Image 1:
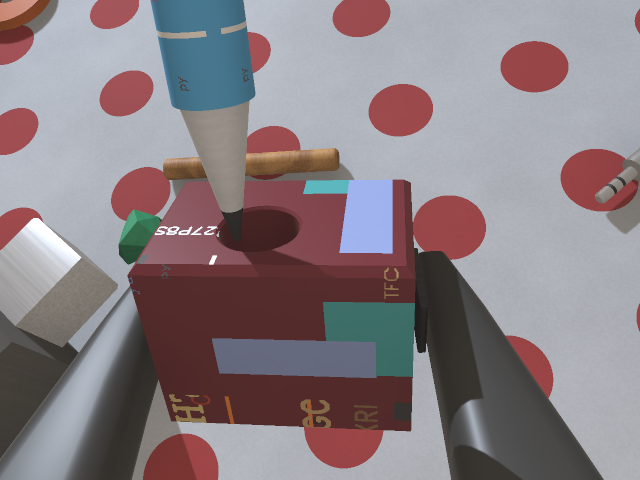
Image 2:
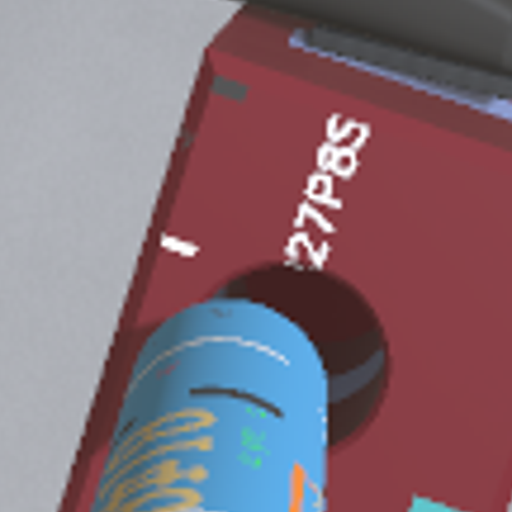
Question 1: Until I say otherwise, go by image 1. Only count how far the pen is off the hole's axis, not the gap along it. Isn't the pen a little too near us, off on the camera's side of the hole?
Yes
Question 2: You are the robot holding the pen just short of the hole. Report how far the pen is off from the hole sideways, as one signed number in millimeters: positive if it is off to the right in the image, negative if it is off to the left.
-4 mm
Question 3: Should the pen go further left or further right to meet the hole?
right
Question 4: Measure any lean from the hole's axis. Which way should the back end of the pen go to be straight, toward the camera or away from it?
Toward the camera, by 4°.
